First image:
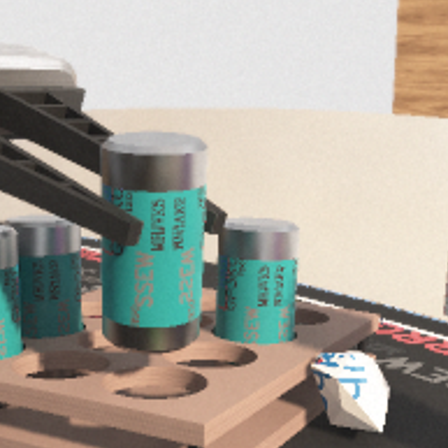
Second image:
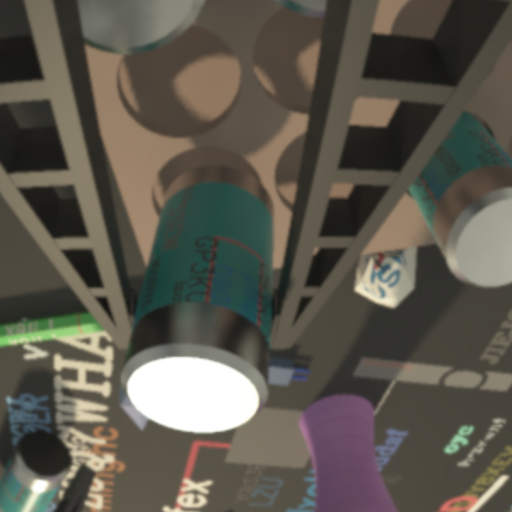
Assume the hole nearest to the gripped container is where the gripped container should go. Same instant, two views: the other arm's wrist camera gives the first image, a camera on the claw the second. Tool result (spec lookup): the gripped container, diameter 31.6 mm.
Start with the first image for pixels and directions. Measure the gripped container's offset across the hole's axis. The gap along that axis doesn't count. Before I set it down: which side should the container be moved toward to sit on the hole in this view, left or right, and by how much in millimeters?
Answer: Right, 1.3 millimeters

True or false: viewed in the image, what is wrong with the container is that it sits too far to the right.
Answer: False

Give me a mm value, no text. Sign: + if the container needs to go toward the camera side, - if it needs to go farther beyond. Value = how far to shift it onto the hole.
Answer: 5.5

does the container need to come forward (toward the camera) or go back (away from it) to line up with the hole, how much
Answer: forward, 5.5 mm

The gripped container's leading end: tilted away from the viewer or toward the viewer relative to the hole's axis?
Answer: Away

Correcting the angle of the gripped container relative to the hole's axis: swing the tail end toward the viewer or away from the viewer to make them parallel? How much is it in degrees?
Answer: 9° away

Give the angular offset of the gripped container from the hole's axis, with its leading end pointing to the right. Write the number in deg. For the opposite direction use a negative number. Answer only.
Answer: 0

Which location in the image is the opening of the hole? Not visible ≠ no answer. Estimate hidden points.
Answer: [154, 381]

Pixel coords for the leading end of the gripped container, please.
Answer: [150, 336]

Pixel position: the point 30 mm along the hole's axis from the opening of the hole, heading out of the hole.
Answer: [155, 291]

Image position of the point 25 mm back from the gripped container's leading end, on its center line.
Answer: [152, 263]

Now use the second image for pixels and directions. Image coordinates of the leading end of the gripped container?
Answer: [219, 207]

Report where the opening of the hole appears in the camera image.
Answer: [207, 196]

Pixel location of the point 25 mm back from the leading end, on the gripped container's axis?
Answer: [210, 267]

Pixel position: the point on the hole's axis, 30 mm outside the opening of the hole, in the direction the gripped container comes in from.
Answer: [208, 253]

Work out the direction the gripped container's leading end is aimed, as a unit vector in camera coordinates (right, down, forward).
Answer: [0.11, -0.76, 0.64]

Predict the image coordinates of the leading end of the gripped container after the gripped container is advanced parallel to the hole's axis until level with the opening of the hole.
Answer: [218, 183]

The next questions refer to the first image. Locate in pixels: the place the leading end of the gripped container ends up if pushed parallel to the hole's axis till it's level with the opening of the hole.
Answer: [150, 376]

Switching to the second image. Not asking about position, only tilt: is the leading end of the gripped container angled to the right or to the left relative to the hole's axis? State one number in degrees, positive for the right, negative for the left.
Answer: +6
